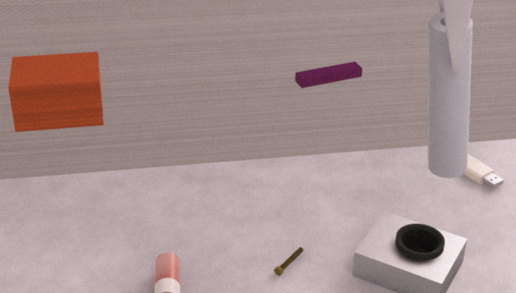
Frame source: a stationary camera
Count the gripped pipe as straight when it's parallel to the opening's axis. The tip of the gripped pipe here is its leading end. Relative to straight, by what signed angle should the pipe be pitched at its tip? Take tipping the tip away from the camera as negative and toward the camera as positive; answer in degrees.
+6°
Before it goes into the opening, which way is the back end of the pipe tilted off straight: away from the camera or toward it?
The back end is tilted 6° toward the camera.
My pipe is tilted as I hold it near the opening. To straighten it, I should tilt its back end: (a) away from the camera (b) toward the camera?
a
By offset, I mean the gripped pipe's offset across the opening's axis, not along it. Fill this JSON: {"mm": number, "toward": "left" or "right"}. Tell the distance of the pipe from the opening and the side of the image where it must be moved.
{"mm": 10.5, "toward": "left"}
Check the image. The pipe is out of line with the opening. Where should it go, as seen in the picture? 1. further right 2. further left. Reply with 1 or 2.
2
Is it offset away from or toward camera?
Away
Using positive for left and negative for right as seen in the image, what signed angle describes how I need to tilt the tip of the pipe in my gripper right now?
6°
